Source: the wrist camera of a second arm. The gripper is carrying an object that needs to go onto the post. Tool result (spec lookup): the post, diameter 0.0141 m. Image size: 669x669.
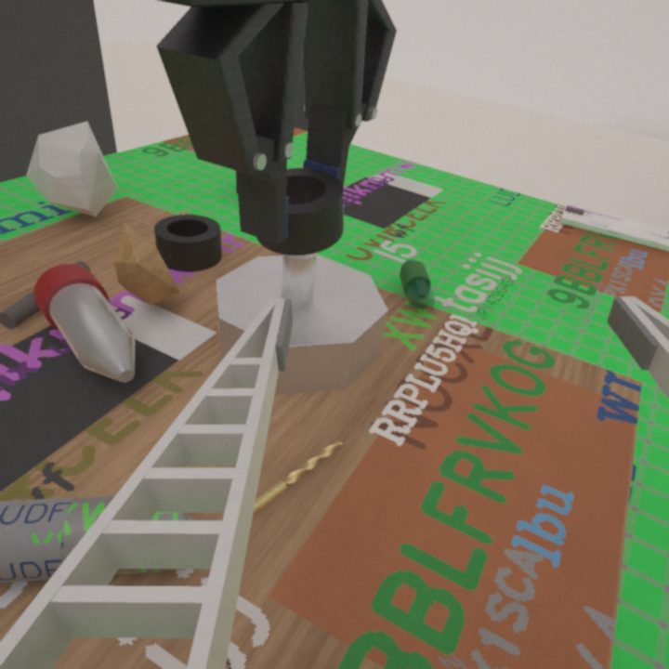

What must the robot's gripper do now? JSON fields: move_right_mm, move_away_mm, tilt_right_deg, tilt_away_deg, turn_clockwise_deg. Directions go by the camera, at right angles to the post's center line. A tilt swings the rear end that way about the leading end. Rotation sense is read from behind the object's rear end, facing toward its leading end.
{"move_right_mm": 0.5, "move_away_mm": 0.8, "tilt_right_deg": 7, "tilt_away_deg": 7, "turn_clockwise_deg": 0}
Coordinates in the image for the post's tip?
[299, 250]
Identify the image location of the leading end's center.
[299, 230]
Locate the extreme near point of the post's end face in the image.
[299, 259]
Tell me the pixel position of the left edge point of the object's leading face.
[255, 231]
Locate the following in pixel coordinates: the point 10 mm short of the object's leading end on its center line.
[297, 208]
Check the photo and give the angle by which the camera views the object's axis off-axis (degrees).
57.6
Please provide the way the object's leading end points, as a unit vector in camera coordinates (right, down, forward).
[0.01, 0.72, 0.70]
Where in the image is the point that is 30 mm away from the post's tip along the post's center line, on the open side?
[303, 179]
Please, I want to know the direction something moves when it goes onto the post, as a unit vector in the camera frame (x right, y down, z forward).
[-0.10, 0.80, 0.60]
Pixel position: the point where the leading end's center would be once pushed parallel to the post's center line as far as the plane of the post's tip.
[298, 251]
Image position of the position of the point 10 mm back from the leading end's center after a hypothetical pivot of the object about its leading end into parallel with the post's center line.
[301, 206]
